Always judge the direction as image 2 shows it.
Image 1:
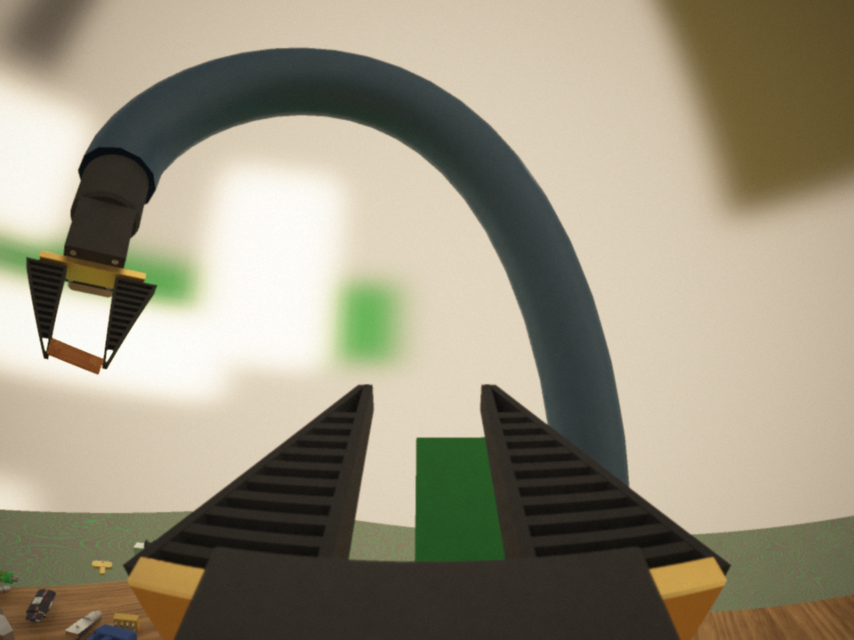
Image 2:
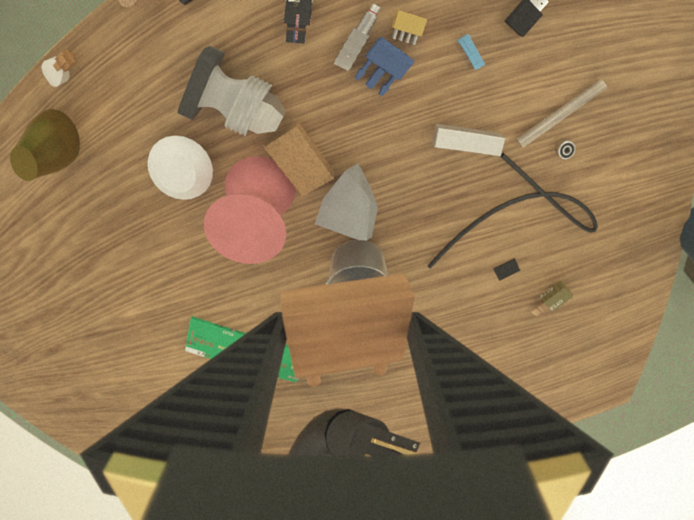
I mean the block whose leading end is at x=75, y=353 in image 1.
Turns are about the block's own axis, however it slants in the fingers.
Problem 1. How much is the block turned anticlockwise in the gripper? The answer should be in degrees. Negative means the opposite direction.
11
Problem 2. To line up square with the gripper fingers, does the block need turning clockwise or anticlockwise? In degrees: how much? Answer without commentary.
clockwise, 11°
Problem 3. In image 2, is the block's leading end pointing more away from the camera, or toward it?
away
